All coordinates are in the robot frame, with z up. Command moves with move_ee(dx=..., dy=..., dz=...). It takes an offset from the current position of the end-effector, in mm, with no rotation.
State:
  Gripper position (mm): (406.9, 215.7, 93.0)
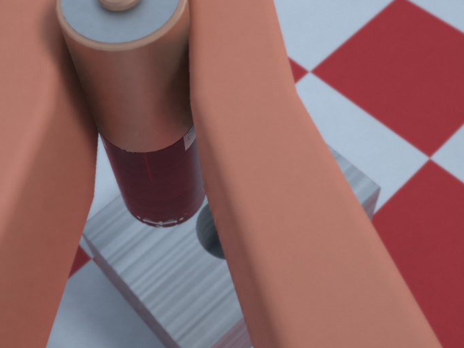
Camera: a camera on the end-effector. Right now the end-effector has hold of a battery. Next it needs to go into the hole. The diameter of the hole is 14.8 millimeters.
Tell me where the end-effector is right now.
(406.9, 215.7, 93.0)
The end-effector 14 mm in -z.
move_ee(dx=0.0, dy=0.0, dz=-14.0)
